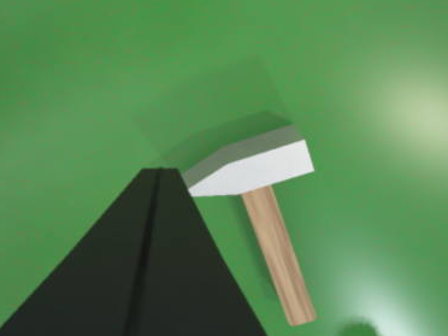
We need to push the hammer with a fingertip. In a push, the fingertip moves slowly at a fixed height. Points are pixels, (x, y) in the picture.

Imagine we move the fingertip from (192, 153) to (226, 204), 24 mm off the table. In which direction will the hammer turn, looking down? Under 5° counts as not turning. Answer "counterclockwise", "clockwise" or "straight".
counterclockwise
